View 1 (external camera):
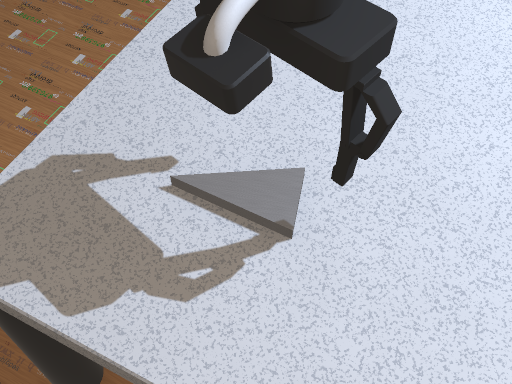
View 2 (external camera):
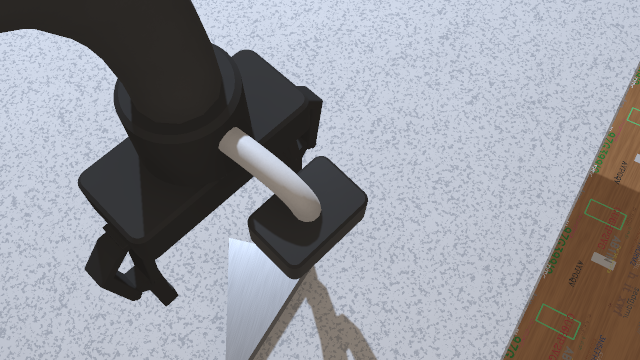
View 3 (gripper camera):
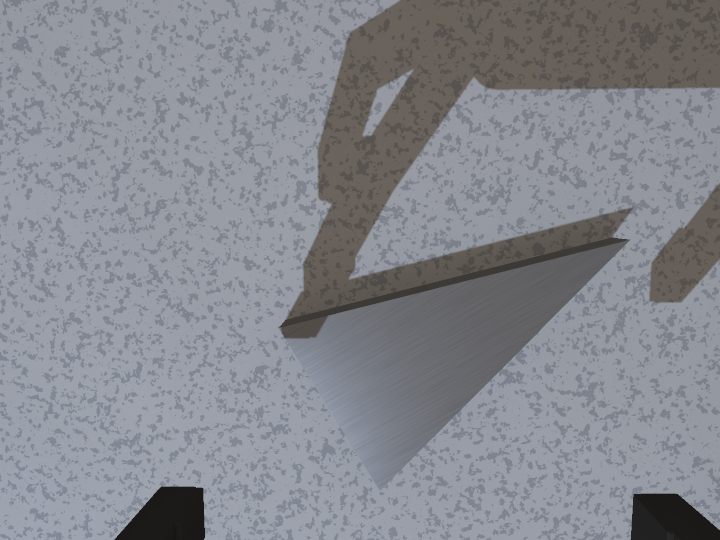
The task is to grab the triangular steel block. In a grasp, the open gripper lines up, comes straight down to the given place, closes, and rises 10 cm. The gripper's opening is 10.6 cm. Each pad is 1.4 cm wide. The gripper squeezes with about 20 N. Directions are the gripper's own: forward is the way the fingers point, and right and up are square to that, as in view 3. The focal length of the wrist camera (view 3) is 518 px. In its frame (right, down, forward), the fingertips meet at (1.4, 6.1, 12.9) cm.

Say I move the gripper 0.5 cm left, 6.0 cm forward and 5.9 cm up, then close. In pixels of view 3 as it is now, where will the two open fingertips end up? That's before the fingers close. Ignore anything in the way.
(239, 258) and (542, 259)

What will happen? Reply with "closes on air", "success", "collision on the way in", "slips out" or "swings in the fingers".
collision on the way in
